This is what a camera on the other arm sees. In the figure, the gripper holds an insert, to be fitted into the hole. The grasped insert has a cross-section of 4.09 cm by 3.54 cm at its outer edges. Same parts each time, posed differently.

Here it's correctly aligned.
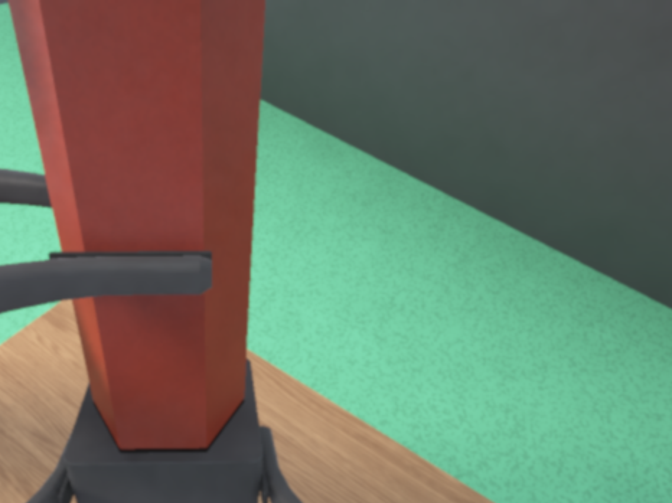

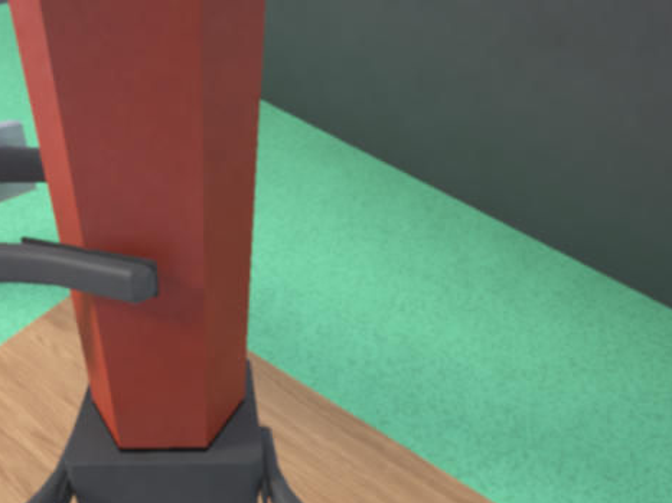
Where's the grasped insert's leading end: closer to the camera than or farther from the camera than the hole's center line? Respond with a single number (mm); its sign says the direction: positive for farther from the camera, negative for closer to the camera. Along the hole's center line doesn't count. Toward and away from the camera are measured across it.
0.0
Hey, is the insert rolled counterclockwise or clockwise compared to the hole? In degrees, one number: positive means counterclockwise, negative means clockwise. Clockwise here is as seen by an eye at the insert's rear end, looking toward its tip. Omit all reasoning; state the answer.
0
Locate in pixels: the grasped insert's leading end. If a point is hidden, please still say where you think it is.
(168, 400)

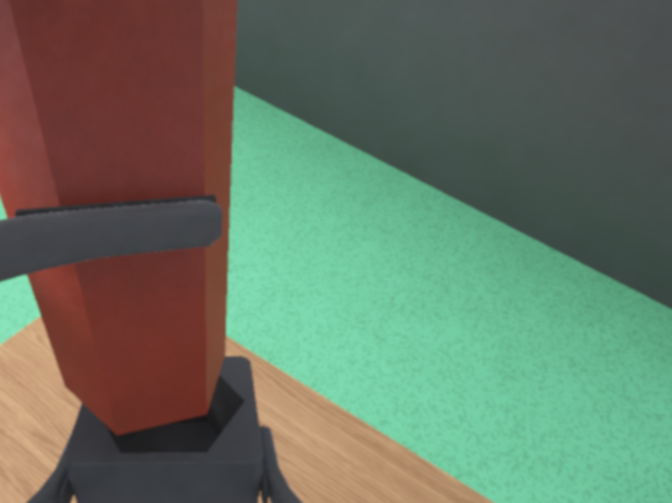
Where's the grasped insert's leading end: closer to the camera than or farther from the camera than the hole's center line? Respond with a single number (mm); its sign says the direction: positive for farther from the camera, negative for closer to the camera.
-0.7
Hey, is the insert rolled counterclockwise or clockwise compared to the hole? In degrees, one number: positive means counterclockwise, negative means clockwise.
16
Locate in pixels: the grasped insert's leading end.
(148, 372)

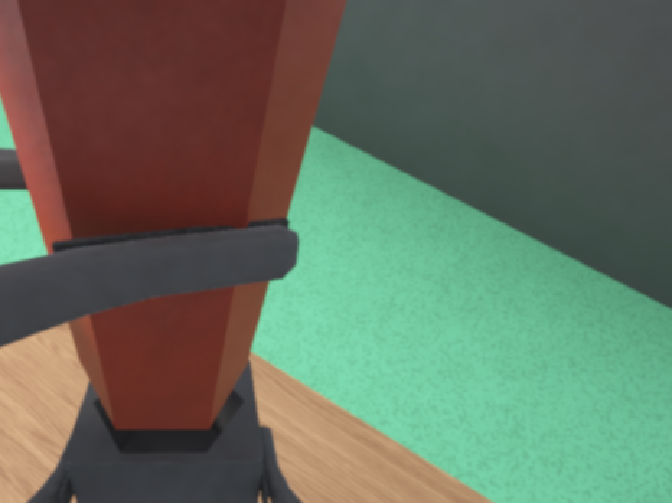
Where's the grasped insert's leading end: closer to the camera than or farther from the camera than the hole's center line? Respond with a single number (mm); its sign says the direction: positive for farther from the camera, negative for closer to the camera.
-2.8
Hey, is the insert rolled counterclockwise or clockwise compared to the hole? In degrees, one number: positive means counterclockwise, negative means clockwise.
2
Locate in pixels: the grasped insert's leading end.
(164, 365)

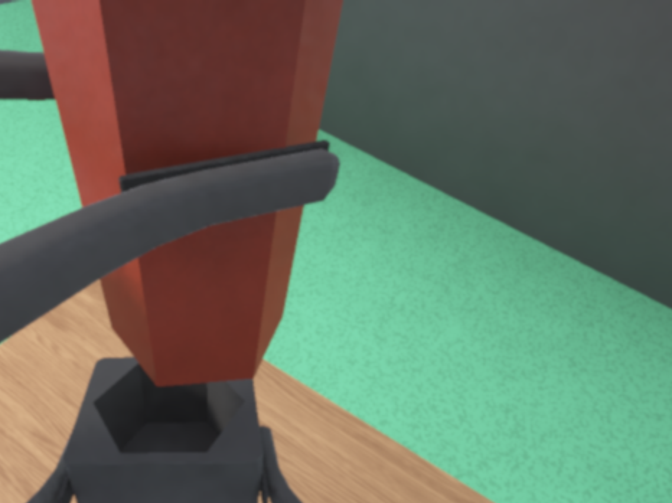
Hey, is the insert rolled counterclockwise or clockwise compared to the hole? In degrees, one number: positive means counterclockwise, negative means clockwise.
5
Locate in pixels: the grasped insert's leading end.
(198, 325)

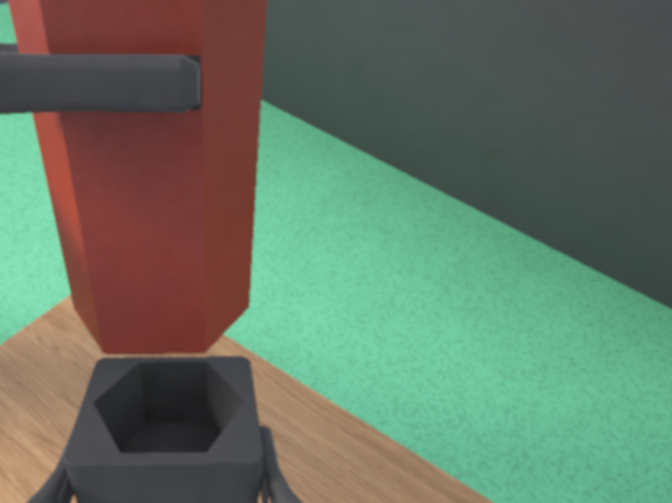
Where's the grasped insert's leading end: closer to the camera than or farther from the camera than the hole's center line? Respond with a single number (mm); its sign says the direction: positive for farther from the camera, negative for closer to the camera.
-0.1
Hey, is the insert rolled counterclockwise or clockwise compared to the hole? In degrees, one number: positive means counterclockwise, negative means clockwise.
0
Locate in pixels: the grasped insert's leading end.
(162, 312)

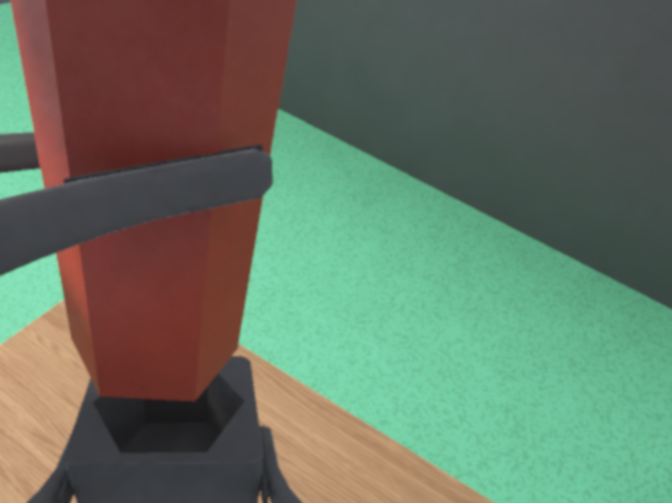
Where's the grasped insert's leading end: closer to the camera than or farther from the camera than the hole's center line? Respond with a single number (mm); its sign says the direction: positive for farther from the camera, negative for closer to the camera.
0.4
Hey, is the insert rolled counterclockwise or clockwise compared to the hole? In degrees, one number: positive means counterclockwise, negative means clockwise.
0
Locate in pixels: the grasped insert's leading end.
(155, 347)

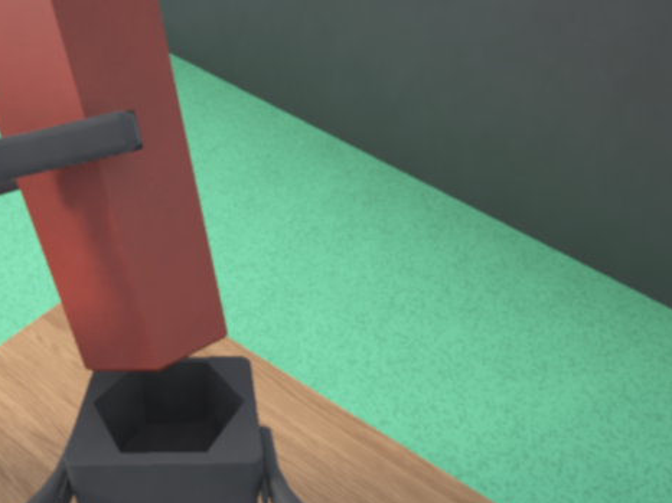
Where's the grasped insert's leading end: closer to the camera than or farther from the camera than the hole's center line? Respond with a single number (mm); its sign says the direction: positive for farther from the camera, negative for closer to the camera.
7.0
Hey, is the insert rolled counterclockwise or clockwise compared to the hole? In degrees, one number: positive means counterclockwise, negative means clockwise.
-22
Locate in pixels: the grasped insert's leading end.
(158, 340)
